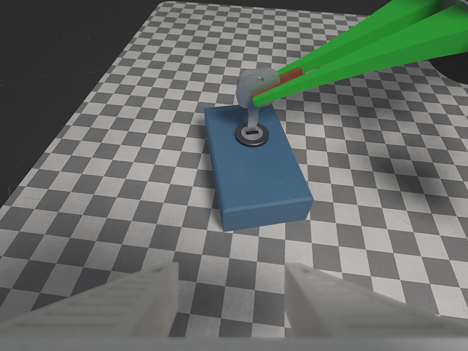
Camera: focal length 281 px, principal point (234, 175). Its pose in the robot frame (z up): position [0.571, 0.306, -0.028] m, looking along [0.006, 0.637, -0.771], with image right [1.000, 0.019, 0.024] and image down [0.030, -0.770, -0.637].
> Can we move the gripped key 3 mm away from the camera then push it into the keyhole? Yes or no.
No. That move goes the wrong way. Tilt the gripped key's top 5 degrees away from the camera, pivoting on its tip. Move the gripped key 3 mm towards the camera. Then slide it straight in.
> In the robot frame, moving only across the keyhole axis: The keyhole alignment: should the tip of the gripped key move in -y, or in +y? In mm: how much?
-y, 3 mm
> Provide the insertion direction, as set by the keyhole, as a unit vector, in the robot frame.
[0.00, 0.00, -1.00]
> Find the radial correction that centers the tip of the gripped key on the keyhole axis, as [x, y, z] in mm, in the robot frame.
[-0.4, -2.9, 0.0]
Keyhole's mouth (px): (252, 132)
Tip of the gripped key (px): (252, 129)
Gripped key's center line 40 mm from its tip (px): (259, 75)
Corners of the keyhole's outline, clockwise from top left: (245, 131), (257, 130), (258, 133), (246, 134)
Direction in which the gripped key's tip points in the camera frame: [-0.04, 0.57, 0.82]
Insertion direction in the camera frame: [-0.02, 0.64, 0.77]
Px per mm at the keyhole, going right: 1.6
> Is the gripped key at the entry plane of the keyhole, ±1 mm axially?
Yes
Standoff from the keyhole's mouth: 0 mm
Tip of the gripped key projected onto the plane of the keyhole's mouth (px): (252, 129)
